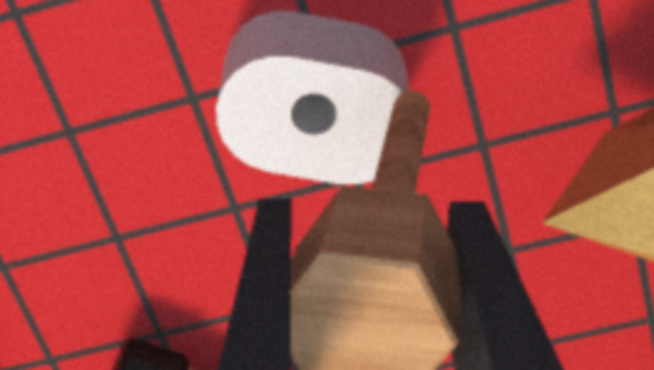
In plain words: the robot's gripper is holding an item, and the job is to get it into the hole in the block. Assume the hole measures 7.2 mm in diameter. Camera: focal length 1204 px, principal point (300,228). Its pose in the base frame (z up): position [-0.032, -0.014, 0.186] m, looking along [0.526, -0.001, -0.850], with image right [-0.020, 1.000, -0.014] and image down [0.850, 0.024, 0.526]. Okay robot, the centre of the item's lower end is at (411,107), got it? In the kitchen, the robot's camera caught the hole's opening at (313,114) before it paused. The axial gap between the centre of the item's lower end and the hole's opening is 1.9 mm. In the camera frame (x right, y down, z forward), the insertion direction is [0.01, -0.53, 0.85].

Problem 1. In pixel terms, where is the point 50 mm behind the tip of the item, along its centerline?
(380,249)
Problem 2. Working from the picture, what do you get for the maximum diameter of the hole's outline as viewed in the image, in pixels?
47 px
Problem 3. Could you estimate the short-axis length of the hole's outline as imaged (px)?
42 px
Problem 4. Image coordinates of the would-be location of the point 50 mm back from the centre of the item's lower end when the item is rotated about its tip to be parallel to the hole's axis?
(439,296)
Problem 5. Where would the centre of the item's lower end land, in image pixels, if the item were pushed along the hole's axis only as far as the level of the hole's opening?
(410,102)
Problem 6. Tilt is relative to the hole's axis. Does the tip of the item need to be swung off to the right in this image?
No.
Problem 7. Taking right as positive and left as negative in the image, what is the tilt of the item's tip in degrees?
7°
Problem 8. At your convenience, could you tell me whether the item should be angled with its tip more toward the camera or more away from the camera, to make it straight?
Toward
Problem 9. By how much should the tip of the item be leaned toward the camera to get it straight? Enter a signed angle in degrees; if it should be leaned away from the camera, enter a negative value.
8°
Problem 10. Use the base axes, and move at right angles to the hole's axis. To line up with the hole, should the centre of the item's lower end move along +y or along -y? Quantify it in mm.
-y, 14.8 mm
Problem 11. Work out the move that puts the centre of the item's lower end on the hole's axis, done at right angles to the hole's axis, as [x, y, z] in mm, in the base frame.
[2.4, -14.8, 0.0]
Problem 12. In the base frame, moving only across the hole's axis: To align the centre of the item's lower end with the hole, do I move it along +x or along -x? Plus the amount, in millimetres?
+x, 2.4 mm
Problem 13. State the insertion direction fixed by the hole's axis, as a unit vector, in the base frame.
[0.00, 0.00, -1.00]
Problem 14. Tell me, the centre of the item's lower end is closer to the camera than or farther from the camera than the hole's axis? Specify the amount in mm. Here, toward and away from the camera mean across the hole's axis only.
closer, 0.8 mm
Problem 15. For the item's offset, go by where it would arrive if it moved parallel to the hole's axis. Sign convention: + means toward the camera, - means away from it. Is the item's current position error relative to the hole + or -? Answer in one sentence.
The error is +.
